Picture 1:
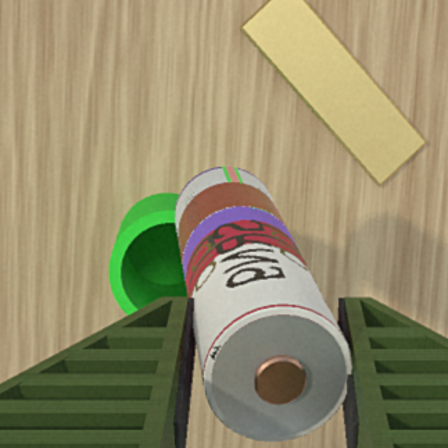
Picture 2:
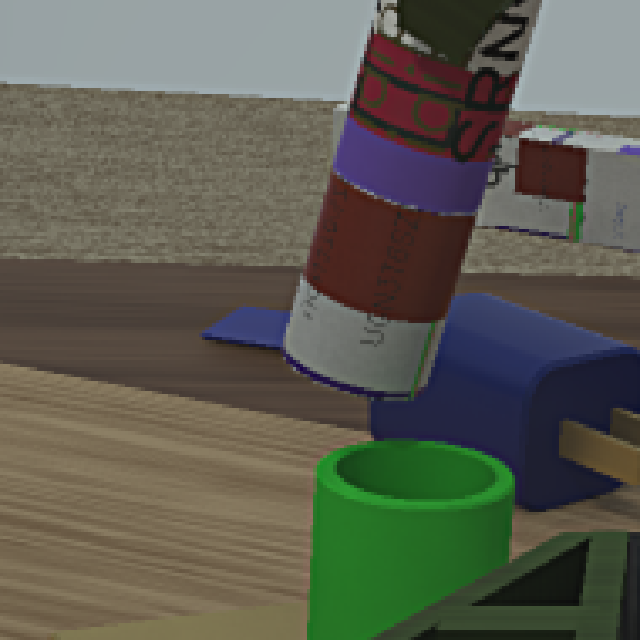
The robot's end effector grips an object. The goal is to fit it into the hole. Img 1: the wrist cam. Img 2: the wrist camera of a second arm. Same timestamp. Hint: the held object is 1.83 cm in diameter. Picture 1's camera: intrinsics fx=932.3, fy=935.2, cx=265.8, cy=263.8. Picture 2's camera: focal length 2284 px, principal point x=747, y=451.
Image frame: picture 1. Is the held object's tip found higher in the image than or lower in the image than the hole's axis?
Higher

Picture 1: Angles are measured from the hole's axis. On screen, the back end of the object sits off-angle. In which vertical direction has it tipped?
Down
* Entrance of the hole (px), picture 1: x=171, y=272
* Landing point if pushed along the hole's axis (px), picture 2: x=349, y=432
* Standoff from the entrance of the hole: 8 mm
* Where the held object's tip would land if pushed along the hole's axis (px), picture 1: x=221, y=209
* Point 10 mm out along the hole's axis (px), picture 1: x=172, y=281
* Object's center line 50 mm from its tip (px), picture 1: x=262, y=326

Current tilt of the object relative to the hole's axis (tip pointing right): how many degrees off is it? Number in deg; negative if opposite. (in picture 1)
-1.5

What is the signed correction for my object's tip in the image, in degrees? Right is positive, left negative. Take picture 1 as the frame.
1.5°
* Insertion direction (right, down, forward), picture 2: [-0.11, 0.94, 0.32]
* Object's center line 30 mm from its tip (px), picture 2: x=418, y=146
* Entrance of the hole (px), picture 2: x=416, y=471
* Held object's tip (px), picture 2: x=353, y=371

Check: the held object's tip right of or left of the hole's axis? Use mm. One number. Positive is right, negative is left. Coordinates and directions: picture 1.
10

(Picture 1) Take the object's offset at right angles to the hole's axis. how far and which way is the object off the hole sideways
10 mm right
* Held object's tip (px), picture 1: x=224, y=213
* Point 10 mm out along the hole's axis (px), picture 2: x=421, y=393

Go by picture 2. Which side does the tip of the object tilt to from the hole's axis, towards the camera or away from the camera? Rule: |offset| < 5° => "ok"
ok

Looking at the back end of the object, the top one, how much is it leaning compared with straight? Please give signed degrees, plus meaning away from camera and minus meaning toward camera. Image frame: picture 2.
-2.3°
